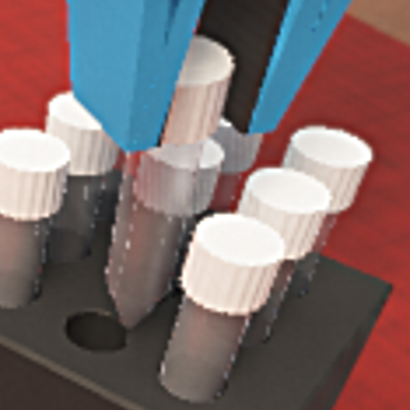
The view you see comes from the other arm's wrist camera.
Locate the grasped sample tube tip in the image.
[129, 322]

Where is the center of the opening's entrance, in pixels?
[97, 330]

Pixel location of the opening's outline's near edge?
[91, 350]

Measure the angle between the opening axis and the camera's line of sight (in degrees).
53

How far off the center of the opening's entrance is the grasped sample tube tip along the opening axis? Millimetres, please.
2.1 mm

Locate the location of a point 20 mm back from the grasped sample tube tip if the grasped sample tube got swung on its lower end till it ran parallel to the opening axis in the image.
[163, 199]

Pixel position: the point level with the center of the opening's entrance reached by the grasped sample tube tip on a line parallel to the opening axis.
[126, 333]

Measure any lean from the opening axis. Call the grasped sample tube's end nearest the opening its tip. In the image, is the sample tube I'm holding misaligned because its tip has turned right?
Yes

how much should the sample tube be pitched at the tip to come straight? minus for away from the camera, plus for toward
+6°

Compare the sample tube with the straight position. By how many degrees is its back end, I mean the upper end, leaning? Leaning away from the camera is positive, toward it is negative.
-6°
